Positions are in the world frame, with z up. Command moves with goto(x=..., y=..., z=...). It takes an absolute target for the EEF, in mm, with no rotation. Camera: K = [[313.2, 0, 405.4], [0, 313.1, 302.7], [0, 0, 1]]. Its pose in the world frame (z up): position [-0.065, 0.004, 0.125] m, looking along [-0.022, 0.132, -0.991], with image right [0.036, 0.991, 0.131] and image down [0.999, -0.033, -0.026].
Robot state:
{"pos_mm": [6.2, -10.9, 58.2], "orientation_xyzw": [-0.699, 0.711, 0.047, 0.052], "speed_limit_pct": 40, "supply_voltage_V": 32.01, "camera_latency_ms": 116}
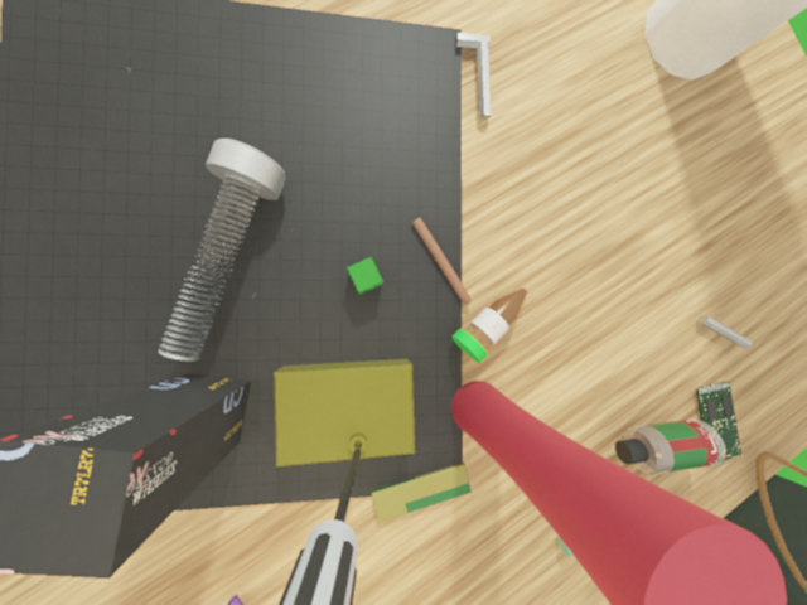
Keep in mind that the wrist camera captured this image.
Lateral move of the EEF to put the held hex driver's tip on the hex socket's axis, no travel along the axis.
goto(x=5.9, y=-10.8, z=58.2)
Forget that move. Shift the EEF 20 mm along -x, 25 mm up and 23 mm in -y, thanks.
goto(x=-13.8, y=-33.9, z=83.2)
